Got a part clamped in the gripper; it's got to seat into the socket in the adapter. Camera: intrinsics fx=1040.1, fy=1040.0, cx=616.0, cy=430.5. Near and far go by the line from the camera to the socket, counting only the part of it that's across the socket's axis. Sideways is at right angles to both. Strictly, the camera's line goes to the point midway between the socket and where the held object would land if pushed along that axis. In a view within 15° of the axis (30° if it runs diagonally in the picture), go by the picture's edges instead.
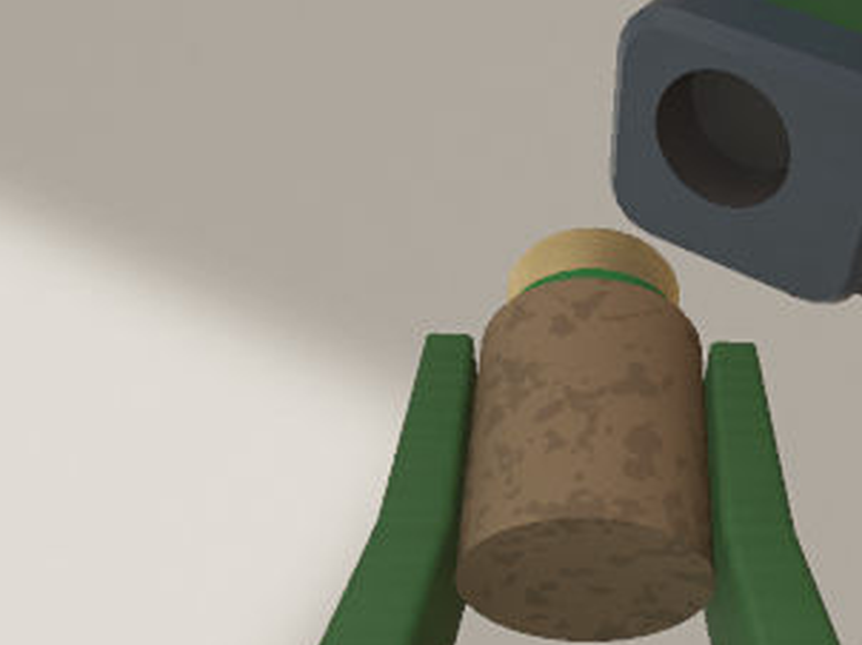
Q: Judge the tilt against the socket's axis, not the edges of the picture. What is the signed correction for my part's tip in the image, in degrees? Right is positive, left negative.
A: 28°

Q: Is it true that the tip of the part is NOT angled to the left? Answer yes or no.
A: no

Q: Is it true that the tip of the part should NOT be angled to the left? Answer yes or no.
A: yes

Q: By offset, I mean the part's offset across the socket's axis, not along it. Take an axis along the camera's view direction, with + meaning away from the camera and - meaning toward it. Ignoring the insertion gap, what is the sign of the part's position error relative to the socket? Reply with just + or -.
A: +

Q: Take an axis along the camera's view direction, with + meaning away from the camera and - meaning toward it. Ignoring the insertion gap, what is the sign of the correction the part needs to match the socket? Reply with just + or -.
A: -
